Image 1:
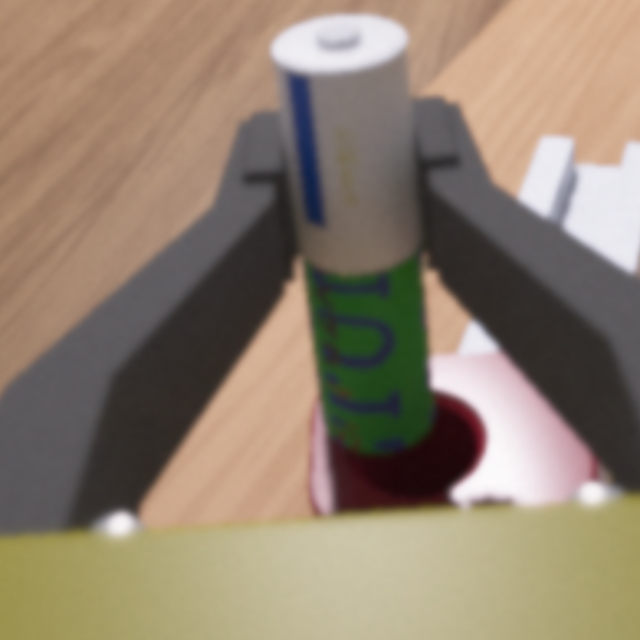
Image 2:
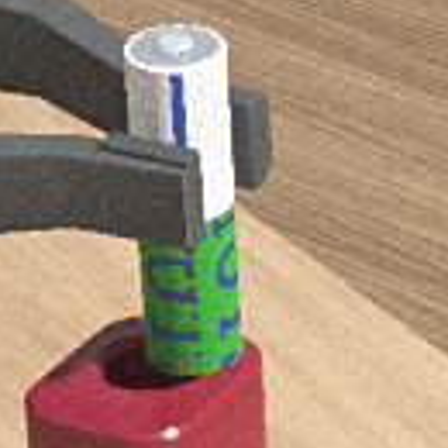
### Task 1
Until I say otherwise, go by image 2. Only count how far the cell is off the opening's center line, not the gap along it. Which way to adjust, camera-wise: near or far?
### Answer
Near.
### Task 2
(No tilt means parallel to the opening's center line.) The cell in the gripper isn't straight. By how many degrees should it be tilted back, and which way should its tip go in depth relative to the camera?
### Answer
3.4°, tip toward the camera
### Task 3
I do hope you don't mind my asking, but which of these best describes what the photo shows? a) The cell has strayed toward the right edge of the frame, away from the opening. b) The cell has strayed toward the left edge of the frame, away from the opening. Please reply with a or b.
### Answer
a
